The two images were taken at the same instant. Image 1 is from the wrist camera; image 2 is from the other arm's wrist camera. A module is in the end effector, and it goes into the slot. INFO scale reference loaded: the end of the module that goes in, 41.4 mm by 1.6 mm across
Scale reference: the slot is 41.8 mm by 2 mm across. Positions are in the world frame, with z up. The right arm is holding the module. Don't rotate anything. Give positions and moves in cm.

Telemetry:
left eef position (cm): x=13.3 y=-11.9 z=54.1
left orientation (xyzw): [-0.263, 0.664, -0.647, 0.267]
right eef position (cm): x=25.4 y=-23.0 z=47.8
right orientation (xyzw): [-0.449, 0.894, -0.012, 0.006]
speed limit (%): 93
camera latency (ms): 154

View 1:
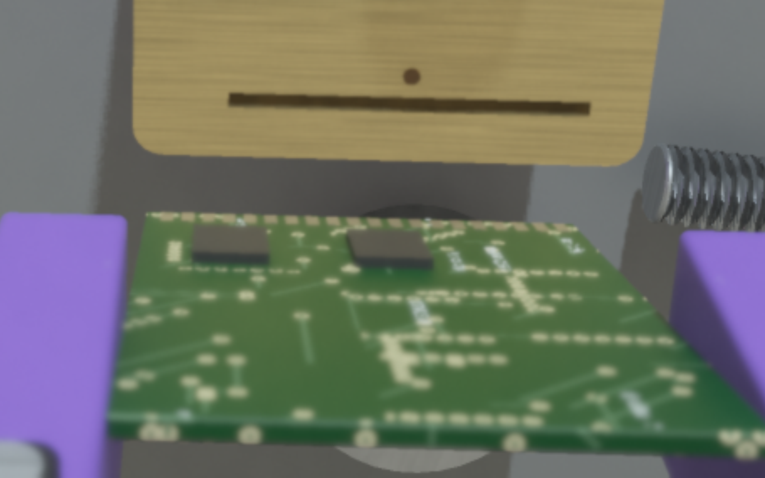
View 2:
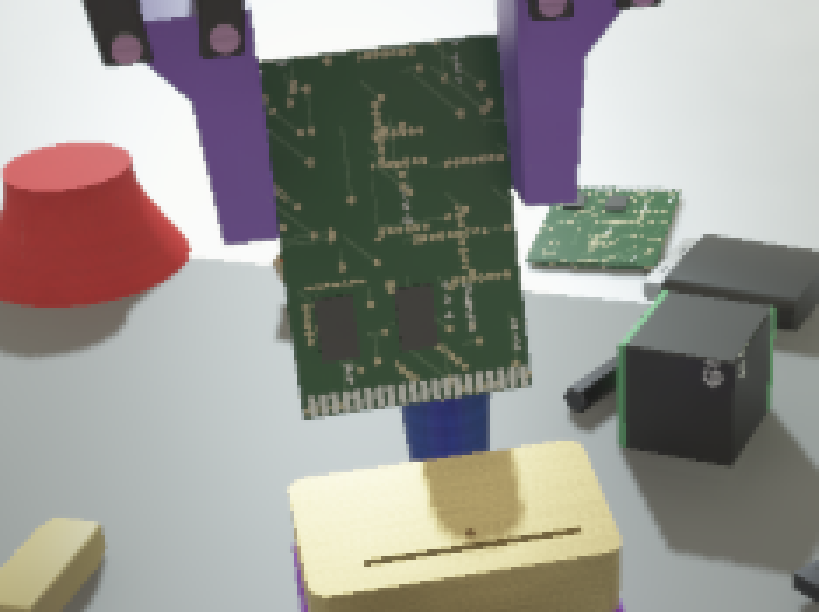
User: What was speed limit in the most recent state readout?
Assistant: 93%
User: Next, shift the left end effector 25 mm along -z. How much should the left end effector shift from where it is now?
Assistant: x=0.0 y=0.0 z=-2.5
